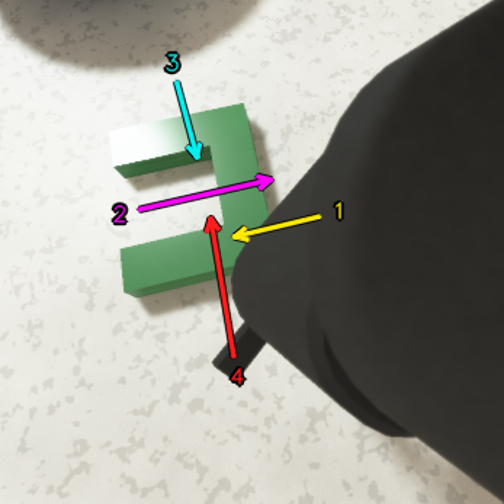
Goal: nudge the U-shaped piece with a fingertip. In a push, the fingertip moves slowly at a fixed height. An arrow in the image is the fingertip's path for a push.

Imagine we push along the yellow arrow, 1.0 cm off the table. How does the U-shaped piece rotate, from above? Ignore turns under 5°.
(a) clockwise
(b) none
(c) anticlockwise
a
